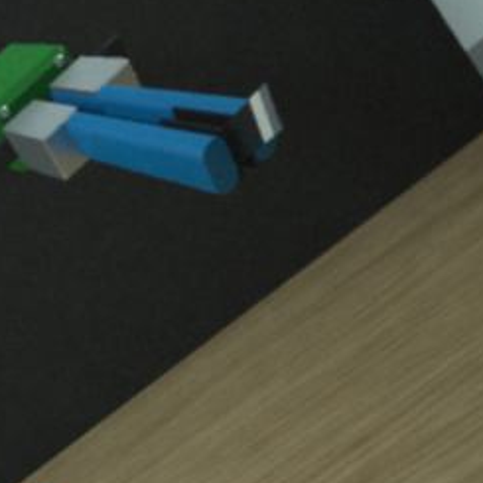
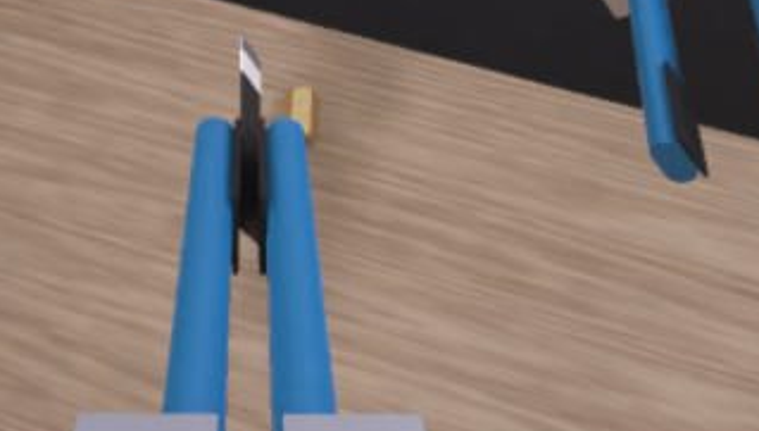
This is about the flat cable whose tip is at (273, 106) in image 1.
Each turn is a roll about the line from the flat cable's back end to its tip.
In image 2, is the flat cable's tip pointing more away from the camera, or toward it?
Away
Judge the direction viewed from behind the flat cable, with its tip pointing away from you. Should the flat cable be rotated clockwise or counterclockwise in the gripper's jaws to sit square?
Clockwise
